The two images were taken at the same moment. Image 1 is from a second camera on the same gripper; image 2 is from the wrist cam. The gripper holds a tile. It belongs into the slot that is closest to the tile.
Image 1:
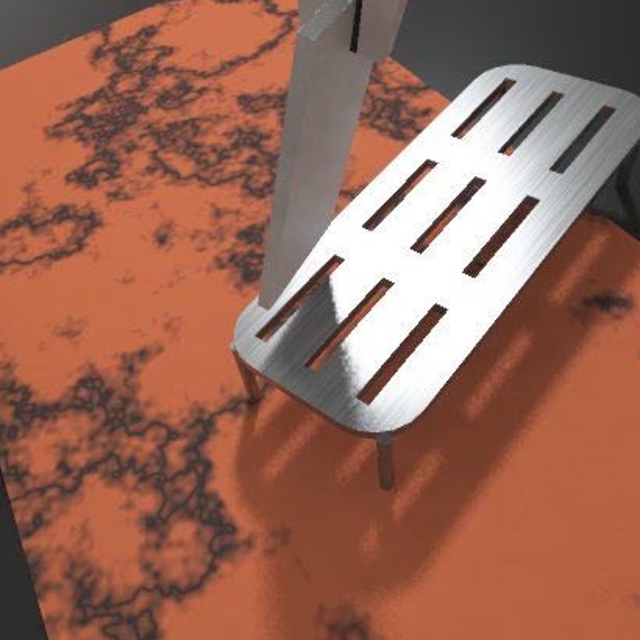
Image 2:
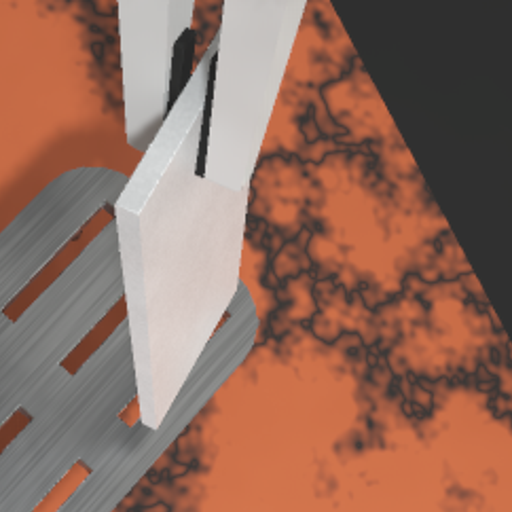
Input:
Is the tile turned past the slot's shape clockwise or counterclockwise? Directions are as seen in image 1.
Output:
counterclockwise
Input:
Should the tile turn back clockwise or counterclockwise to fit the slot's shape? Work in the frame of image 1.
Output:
clockwise
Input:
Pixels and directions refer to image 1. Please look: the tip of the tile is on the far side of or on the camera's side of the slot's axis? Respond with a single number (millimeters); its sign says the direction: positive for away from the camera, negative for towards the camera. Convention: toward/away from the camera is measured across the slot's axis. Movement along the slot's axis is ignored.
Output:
+2.7
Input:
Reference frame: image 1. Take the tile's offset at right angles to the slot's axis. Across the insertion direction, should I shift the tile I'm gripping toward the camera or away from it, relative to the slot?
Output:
I should shift it toward the camera.
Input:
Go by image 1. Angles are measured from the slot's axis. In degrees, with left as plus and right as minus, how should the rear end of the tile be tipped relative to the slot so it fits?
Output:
+14°
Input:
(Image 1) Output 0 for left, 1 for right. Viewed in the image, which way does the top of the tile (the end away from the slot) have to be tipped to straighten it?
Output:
0
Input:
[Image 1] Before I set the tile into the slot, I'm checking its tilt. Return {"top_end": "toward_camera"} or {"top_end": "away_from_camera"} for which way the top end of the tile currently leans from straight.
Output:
{"top_end": "toward_camera"}
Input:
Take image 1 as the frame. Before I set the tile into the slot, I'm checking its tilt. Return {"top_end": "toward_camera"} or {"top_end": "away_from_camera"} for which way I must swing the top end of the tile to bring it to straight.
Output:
{"top_end": "away_from_camera"}
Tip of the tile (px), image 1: (295, 263)
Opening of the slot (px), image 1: (301, 296)
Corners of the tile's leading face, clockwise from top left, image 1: (319, 219), (330, 225), (269, 311), (257, 305)
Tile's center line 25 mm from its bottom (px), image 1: (306, 211)
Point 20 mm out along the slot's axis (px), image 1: (293, 256)
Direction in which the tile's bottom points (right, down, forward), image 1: [-0.09, 0.51, 0.85]
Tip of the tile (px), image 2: (189, 356)
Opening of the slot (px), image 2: (175, 364)
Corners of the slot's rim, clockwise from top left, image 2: (218, 303), (231, 314), (131, 427), (117, 415)
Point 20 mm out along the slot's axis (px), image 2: (195, 337)
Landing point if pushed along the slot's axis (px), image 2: (175, 373)
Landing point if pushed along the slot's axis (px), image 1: (301, 290)
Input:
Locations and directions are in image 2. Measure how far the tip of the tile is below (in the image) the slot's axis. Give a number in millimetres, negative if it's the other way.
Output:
+2.7
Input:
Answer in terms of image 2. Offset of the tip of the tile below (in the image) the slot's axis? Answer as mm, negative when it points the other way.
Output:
+2.7
